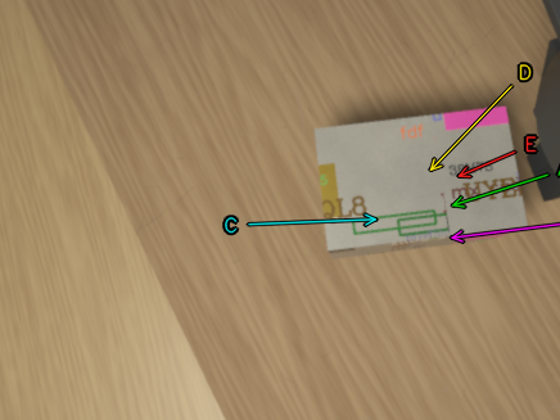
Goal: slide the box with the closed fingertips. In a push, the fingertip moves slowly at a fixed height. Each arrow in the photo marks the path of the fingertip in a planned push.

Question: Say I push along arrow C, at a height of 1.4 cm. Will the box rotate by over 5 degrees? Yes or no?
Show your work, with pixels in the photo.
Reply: The push goes from (248, 224) to (375, 219).
In the photo, it goes mostly right.
The center of mass is at (411, 189). Projected to the push's height, it's at (408, 195).
The push's line passes below the center of mass.
Pushing right, below the center of mass, turns it counterclockwise.
Answer: Yes
